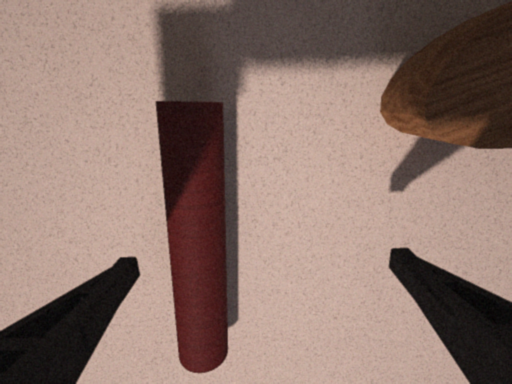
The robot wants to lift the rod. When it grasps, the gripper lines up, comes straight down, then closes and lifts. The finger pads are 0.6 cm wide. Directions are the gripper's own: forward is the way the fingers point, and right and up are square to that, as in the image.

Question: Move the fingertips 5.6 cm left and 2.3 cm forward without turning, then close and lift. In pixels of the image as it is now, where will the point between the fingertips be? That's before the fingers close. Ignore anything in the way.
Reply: [138, 238]

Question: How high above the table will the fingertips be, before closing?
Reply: 0.7 cm

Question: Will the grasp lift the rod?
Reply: Yes

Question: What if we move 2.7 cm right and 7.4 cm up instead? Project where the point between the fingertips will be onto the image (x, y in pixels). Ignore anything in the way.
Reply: [349, 31]

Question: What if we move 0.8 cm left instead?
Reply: [240, 262]

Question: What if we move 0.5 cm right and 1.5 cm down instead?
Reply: [278, 295]

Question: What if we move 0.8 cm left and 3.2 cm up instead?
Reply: [235, 180]

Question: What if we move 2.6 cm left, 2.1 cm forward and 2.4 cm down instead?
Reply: [207, 285]

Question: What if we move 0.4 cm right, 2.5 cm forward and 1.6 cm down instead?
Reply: [271, 262]

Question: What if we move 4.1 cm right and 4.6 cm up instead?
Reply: [389, 130]
